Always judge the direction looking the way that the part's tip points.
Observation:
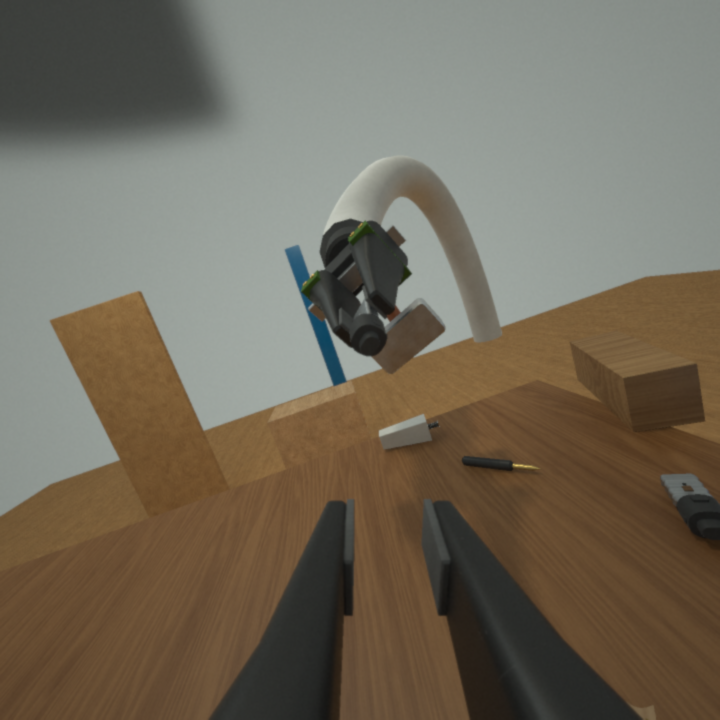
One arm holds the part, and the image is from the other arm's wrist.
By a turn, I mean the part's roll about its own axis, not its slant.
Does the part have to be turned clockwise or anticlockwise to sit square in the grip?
Anticlockwise
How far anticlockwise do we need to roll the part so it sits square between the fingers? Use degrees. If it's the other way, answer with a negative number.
+17
